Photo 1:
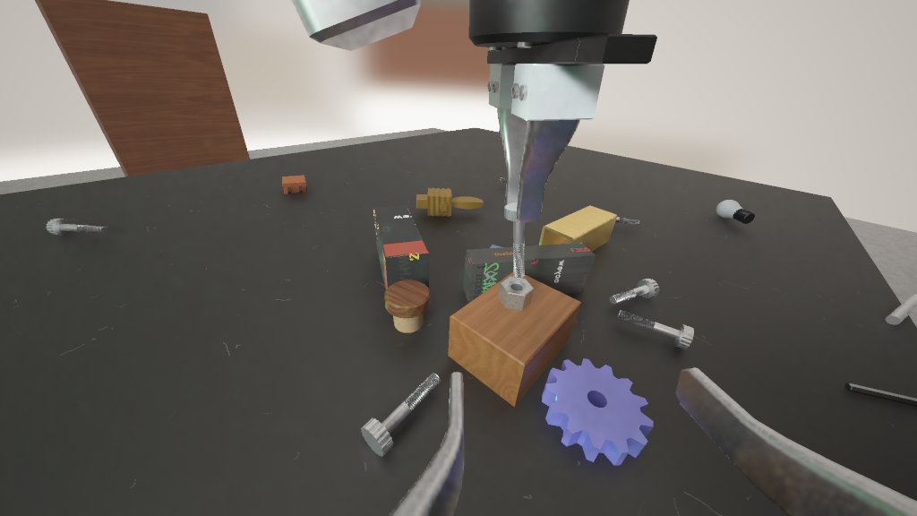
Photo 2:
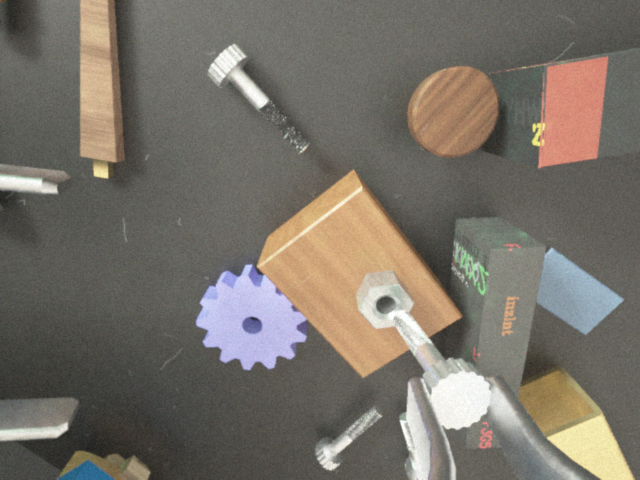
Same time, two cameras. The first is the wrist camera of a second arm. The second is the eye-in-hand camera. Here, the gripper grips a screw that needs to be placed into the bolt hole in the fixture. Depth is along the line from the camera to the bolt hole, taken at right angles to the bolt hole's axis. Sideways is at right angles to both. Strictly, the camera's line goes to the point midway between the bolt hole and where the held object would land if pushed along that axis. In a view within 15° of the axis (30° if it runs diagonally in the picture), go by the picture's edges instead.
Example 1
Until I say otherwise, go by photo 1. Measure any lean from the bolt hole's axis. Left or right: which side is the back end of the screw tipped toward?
Left
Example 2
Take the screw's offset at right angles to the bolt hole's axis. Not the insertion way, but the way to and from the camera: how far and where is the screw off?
5 mm too far from the camera
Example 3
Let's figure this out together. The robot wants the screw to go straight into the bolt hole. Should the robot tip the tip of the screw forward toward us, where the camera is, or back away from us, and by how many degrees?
Back away from us, 2 degrees.
